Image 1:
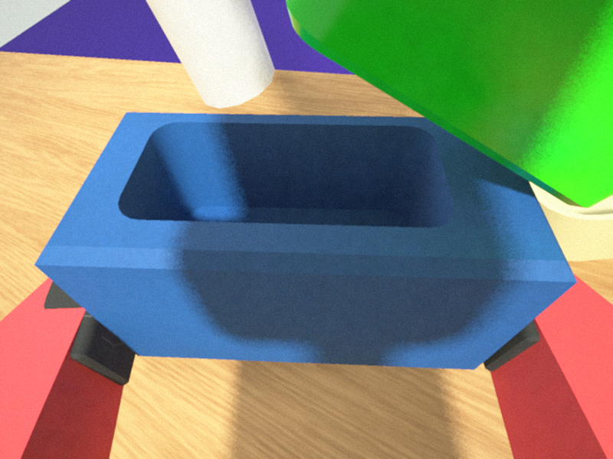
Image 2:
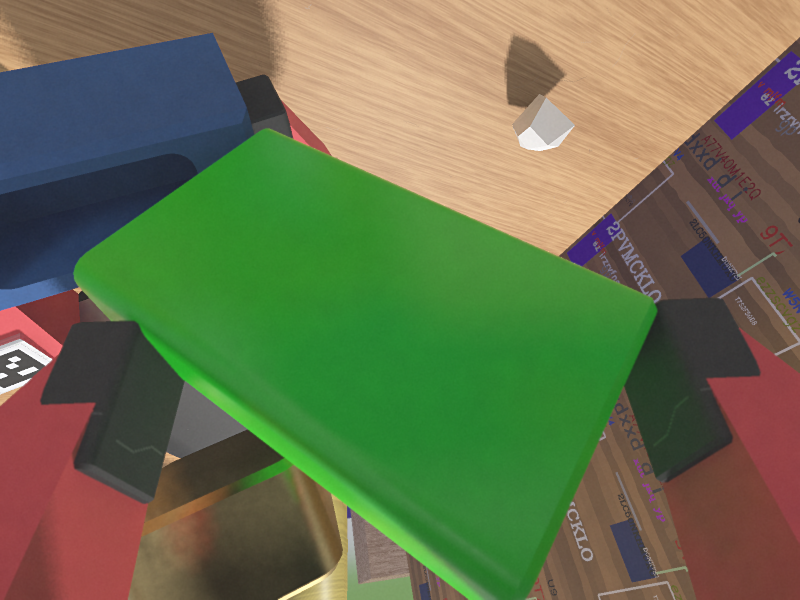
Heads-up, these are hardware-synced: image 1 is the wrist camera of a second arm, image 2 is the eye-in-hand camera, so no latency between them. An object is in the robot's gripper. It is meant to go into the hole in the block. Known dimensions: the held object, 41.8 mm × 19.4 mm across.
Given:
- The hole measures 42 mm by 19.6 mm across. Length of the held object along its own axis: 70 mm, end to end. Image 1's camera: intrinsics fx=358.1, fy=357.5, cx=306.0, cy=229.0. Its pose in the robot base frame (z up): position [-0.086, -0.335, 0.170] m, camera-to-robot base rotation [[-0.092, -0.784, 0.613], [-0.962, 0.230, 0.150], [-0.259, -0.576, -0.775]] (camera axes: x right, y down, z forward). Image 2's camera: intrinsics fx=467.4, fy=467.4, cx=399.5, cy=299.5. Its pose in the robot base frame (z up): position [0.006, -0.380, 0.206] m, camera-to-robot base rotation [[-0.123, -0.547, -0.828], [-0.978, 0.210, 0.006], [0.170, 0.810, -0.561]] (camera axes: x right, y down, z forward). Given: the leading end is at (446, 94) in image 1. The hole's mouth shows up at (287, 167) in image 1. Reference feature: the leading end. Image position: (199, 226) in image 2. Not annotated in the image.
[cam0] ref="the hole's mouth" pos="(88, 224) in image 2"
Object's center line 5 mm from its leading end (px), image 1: (483, 57)
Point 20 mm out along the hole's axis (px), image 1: (276, 3)
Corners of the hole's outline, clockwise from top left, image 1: (157, 121), (432, 126), (460, 228), (108, 219)
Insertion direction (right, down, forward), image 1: [0.01, 0.62, 0.79]
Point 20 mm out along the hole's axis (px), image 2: (94, 305)
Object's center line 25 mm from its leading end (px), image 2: (306, 288)
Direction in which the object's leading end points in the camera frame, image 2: [-0.82, -0.45, 0.35]
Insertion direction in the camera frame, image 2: [-0.41, -0.73, 0.54]
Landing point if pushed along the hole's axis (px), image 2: (190, 190)
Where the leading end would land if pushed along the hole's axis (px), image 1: (423, 163)

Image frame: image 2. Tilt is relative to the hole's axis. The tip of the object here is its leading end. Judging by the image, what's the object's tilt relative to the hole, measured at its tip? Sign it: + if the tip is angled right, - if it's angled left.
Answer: -30°

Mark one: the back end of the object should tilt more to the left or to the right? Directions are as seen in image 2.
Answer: left

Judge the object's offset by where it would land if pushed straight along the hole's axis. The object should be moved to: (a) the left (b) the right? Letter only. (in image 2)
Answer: a

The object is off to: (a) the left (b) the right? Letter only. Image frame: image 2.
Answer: b

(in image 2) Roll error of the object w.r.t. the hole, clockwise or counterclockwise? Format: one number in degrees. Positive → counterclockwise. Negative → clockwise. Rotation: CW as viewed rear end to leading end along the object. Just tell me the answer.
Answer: 1

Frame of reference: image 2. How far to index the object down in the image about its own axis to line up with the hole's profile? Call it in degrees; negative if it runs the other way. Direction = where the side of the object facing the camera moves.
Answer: -1

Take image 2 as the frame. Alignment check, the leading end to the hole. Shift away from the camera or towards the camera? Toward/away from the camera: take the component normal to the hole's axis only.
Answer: Away

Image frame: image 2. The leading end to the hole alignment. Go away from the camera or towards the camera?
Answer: Away

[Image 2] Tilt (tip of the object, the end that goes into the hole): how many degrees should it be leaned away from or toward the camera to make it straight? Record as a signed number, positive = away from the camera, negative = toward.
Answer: -10°

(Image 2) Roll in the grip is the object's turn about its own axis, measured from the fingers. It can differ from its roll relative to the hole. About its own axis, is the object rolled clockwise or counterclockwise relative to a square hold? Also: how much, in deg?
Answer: 0°
